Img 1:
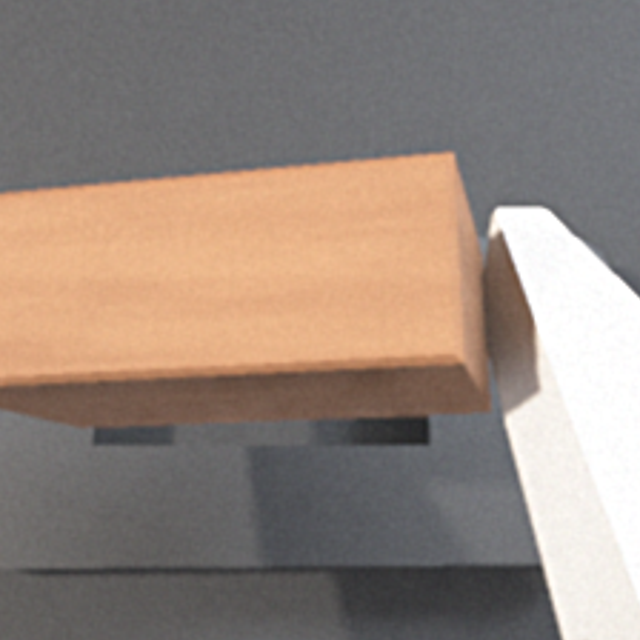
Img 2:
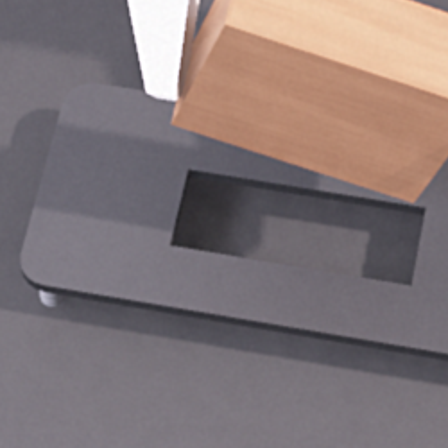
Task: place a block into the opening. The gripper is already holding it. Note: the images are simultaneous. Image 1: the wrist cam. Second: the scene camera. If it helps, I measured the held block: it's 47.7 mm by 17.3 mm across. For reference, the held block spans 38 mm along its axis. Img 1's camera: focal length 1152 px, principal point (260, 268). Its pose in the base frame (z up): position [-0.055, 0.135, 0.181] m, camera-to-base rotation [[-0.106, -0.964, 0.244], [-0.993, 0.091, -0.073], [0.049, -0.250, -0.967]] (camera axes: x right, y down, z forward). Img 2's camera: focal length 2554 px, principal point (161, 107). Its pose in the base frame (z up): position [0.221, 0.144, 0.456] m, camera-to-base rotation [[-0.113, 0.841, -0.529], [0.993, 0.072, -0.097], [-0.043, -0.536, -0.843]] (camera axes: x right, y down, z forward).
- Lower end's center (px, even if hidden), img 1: (277, 345)
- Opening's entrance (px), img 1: (262, 383)
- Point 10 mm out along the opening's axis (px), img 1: (266, 372)
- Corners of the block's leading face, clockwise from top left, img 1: (90, 290), (477, 264), (485, 407), (87, 423)
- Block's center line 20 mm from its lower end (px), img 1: (229, 313)
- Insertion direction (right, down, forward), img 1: [-0.05, 0.25, 0.97]
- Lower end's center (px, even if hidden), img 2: (300, 126)
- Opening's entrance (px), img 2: (298, 226)
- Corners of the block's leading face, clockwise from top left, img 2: (191, 53), (422, 129), (409, 200), (174, 124)
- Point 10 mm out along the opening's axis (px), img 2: (298, 201)
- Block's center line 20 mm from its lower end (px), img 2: (333, 74)
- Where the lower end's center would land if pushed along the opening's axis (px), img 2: (299, 221)
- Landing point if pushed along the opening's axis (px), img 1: (261, 391)
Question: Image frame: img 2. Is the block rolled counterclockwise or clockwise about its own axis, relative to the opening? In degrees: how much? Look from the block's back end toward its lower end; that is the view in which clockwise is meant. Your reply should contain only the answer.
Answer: 0.0°
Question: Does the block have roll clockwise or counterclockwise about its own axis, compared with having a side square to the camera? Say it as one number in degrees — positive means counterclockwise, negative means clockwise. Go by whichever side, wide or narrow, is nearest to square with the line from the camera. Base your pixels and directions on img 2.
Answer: 16.7
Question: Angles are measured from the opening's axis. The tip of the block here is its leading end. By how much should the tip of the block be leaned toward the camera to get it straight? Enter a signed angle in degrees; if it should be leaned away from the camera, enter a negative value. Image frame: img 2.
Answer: 2.2°
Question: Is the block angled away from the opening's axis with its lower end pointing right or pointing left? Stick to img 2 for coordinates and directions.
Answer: Left
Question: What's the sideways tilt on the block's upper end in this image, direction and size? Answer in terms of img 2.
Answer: Right, 17.1°
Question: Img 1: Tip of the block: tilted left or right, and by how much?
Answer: Right by 17.2°
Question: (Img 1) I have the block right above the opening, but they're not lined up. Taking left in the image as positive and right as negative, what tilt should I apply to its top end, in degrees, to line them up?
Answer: -17.2°
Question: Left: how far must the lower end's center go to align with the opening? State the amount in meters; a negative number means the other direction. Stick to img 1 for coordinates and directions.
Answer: -0.0001
